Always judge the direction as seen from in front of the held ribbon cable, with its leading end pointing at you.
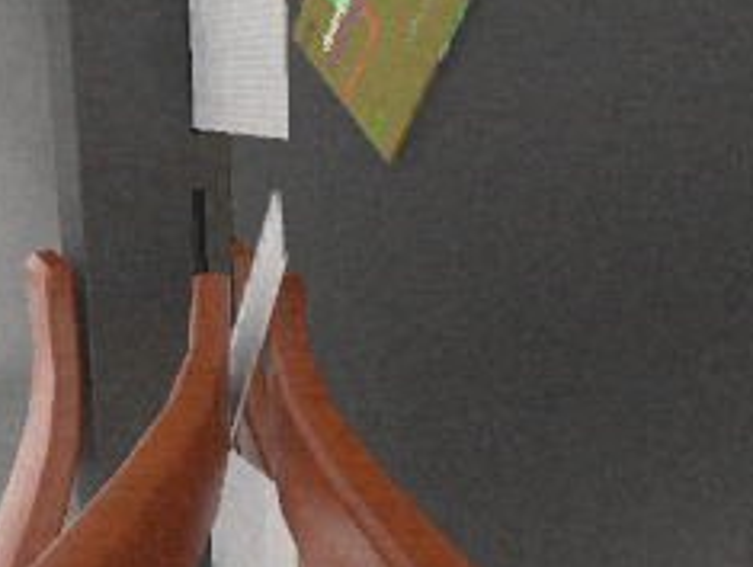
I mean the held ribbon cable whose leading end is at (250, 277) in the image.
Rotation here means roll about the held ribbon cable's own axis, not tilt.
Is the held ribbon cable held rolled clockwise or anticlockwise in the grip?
anticlockwise
